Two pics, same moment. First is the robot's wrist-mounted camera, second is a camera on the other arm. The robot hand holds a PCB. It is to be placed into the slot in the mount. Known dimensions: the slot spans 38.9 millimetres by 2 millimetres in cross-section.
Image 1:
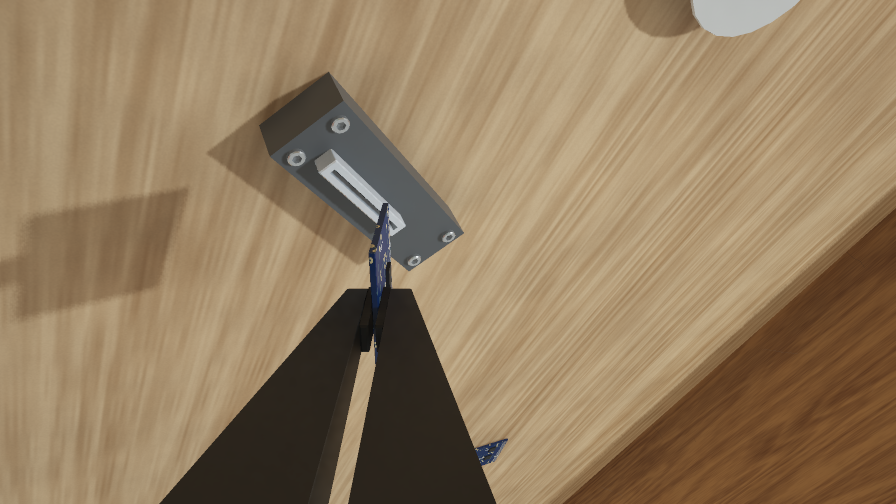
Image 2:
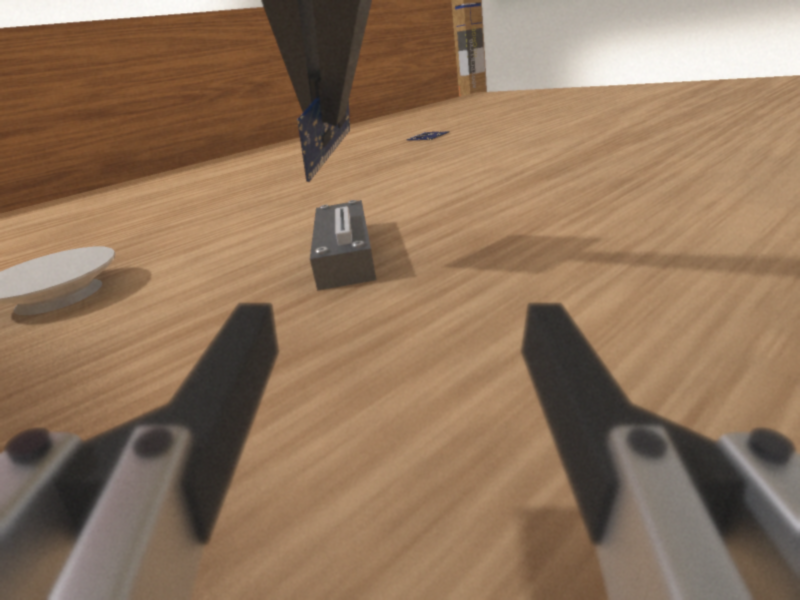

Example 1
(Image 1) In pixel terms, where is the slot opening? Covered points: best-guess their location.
(366, 202)
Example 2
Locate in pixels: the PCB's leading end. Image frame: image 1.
(388, 264)
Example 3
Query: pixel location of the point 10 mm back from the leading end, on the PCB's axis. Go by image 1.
(385, 280)
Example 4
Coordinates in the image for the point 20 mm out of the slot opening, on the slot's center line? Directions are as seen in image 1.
(385, 244)
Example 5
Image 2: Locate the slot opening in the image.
(342, 218)
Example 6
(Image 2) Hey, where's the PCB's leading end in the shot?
(329, 155)
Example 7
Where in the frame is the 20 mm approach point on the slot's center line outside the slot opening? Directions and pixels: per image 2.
(334, 179)
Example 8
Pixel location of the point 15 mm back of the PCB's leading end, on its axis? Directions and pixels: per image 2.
(326, 129)
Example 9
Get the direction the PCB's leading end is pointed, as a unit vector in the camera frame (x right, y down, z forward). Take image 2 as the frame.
[-0.05, 0.52, 0.85]
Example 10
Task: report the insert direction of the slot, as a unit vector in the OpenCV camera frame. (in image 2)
[0.14, 0.88, 0.45]
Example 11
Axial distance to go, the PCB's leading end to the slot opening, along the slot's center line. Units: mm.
32.7 mm
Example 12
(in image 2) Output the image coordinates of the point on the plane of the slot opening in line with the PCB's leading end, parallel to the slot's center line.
(342, 222)
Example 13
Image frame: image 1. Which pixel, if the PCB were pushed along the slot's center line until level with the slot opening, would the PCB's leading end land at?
(355, 192)
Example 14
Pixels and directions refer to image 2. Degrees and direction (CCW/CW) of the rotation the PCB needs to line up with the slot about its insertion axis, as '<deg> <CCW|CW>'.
33 CCW
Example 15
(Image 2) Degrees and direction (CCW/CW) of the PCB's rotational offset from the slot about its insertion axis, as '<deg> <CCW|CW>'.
33 CW
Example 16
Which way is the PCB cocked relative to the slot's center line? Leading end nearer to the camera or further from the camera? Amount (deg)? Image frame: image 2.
Further, 33 degrees
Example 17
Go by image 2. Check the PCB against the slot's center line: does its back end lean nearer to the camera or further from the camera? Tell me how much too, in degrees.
Nearer, 33 degrees
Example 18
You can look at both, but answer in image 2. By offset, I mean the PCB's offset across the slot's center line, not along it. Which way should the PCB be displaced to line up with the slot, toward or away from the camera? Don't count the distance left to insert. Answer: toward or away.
away
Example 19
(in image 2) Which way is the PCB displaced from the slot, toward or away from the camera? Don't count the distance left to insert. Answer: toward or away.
toward
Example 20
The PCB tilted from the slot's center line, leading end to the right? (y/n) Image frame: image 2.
No
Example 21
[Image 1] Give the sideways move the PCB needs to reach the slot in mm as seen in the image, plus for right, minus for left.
+1.9 mm
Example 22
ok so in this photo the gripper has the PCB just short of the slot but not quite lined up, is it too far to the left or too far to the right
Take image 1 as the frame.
too far to the left
